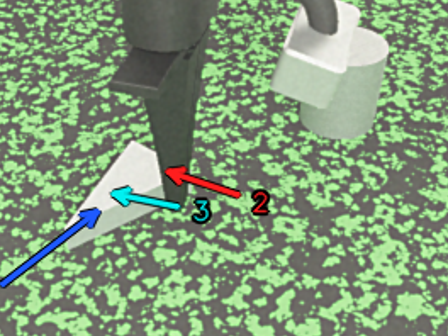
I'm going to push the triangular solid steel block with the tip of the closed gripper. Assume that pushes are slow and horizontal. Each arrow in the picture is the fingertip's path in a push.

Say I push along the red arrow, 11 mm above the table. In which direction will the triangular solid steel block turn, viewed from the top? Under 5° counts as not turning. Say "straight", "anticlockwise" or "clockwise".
anticlockwise
